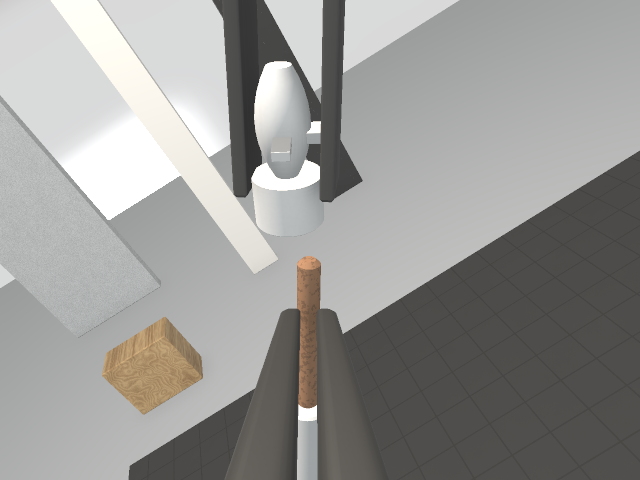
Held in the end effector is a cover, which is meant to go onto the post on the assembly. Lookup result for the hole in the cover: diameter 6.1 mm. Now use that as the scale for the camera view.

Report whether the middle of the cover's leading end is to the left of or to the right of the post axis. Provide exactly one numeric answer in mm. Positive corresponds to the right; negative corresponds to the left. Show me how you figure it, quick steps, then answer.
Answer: Leading end at [290, 219], post at [309, 259]
Gap along the axis ≈ 9.6 mm
Pushed straight on, it lands at [290, 256]
Its miss has a component of 18.4 px to the left
Scale that way ≈ 4.21 px/mm
Offset = 18.4 / 4.21 = 4.4 mm
So: -4.4

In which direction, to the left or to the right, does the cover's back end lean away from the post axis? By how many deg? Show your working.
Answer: Leading end at [290, 219]
30 mm back along its center line: [280, 91]
If it were straight, that would be at [289, 86]
The difference has a component of 8.4 px to the left
At about 4.92 px/mm, that's 8.4 / 4.92 = 1.7 mm
Its back end leans asin(1.7 / 30) = 3° that way, so its leading end points to the right
So: 3 degrees left

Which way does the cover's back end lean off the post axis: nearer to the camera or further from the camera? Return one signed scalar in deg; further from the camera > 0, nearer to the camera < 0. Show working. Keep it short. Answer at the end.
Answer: Leading end at [290, 219]
30 mm back along its center line: [280, 91]
If it were straight, that would be at [289, 86]
The difference has a component of 3.2 px nearer to the camera
At about 0.99 px/mm, that's 3.2 / 0.99 = 3.2 mm
Its back end leans asin(3.2 / 30) = 6° that way, so its leading end points further from the camera
So: -6

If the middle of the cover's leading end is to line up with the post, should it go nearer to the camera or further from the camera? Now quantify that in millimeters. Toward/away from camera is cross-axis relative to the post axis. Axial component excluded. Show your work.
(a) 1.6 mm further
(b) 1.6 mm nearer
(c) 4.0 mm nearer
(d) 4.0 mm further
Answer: Leading end at [290, 219], post at [309, 259]
Gap along the axis ≈ 9.6 mm
Pushed straight on, it lands at [290, 256]
Its miss has a component of 3.3 px further from the camera
Scale that way ≈ 2.0 px/mm
Offset = 3.3 / 2.0 = 1.6 mm
So: b

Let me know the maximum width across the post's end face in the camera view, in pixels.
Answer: 14

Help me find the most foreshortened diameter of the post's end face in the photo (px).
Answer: 7

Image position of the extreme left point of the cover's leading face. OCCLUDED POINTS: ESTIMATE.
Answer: [256, 221]

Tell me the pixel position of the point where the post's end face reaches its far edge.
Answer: [308, 256]

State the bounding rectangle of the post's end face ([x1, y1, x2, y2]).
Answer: [302, 256, 315, 262]

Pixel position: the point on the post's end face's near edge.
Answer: [309, 262]

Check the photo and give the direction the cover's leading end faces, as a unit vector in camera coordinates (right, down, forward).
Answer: [0.03, 0.84, 0.54]

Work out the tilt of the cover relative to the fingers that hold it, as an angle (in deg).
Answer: 7
